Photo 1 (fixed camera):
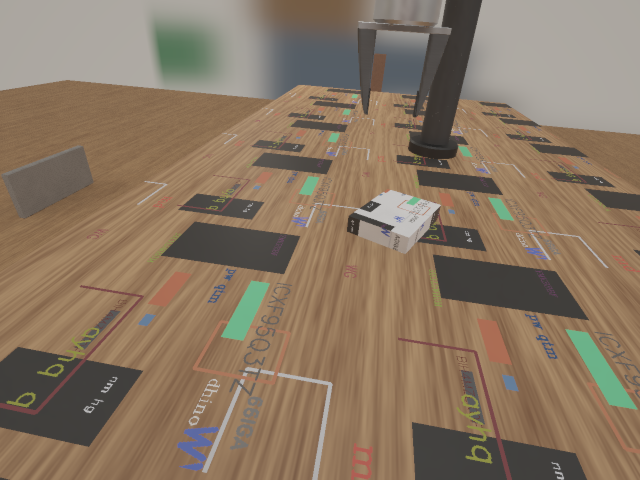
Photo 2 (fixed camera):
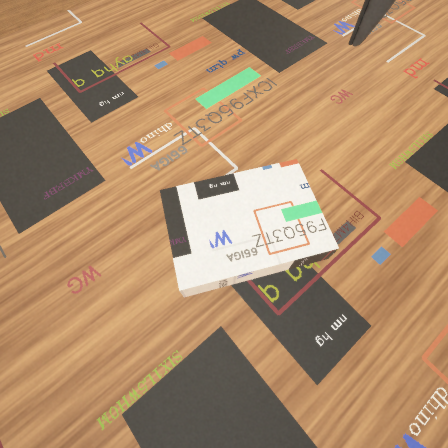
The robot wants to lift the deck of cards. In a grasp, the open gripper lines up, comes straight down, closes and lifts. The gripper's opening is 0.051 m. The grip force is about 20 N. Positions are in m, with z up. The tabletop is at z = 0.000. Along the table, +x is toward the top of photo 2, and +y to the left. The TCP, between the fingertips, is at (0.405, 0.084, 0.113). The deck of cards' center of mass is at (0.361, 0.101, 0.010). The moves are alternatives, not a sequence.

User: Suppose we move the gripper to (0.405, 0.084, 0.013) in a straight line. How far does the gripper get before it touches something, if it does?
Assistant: About 0.094 m

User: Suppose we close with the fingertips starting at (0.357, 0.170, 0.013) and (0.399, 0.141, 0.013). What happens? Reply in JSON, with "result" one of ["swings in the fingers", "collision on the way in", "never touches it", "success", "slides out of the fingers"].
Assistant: {"result": "slides out of the fingers"}

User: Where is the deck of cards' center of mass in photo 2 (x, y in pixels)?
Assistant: (243, 224)
